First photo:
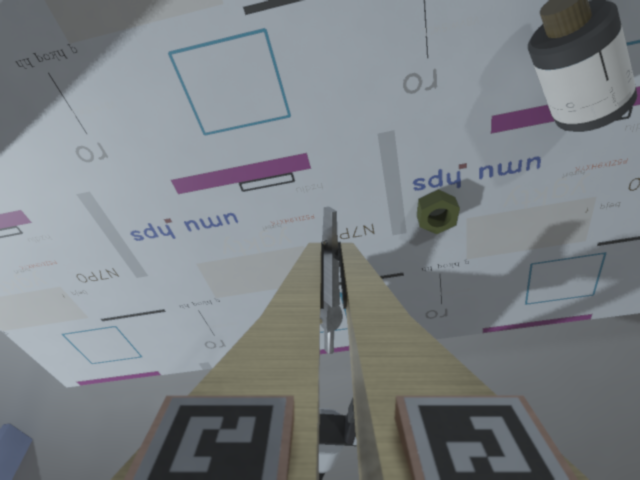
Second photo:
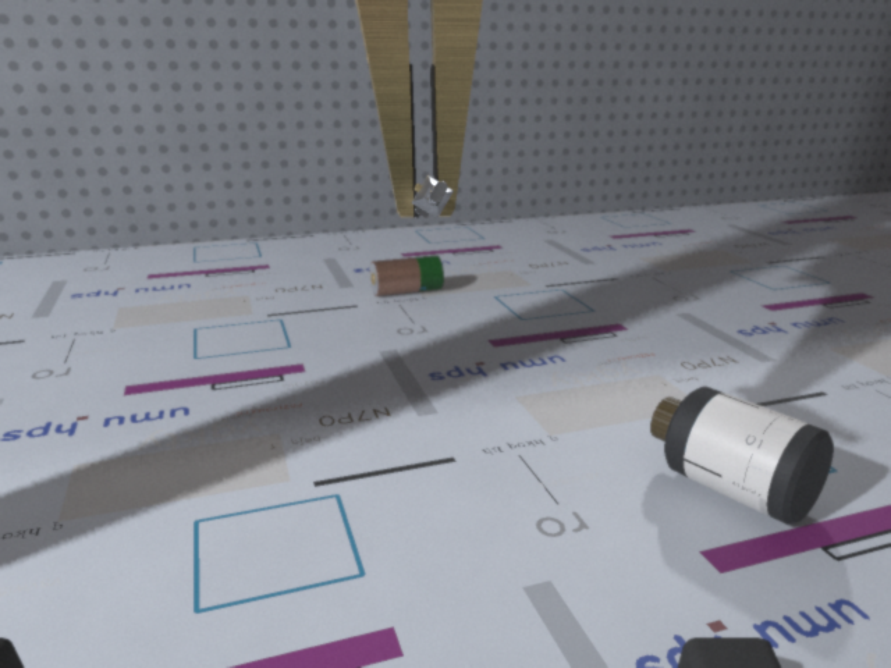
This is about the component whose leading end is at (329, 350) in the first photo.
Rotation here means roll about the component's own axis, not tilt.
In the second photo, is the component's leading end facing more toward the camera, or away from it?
toward
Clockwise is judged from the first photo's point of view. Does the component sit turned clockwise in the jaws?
no
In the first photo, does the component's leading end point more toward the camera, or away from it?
away
